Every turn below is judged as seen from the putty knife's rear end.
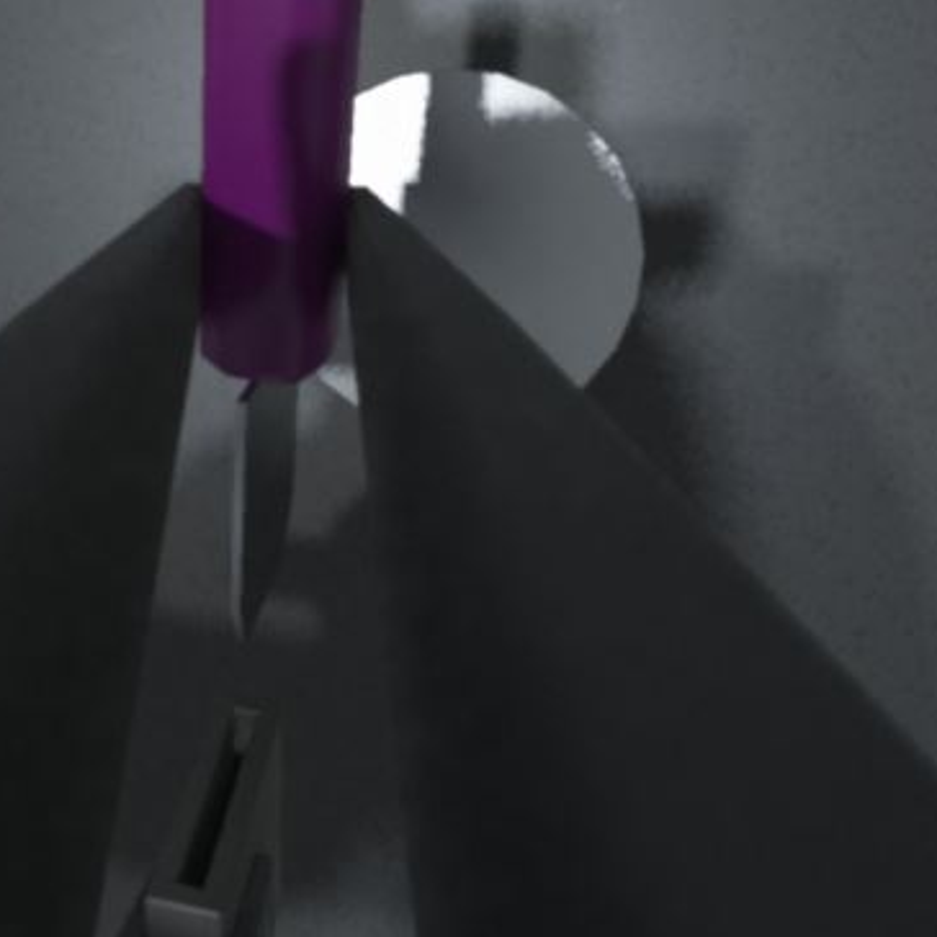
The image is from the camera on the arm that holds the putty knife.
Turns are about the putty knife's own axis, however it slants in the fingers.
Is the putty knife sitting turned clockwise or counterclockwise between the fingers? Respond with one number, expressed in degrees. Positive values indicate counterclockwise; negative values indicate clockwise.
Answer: -14
